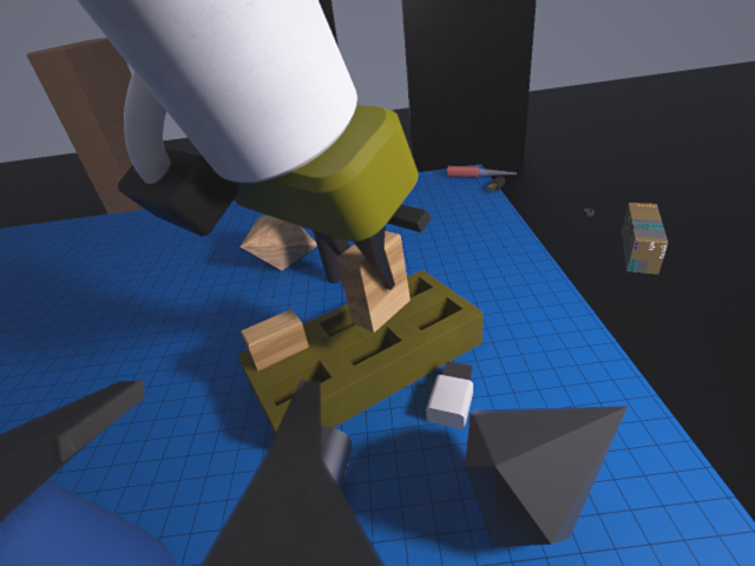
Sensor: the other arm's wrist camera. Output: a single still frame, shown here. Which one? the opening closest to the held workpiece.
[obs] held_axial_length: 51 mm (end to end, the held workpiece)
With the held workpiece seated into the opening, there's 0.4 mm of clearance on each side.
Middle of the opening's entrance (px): (371, 345)
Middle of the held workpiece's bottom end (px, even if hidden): (382, 312)
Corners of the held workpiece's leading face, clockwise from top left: (354, 324), (389, 294), (408, 301), (374, 332)
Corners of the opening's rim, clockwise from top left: (340, 349), (387, 326), (402, 340), (354, 365)
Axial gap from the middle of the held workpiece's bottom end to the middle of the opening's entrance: 2.70 cm
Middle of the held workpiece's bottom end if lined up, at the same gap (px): (366, 314)
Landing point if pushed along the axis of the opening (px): (386, 343)
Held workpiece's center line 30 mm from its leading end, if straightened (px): (376, 274)
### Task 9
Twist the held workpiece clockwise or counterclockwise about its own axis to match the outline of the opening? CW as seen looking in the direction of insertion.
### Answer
Clockwise
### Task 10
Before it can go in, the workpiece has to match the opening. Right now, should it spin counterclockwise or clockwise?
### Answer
clockwise
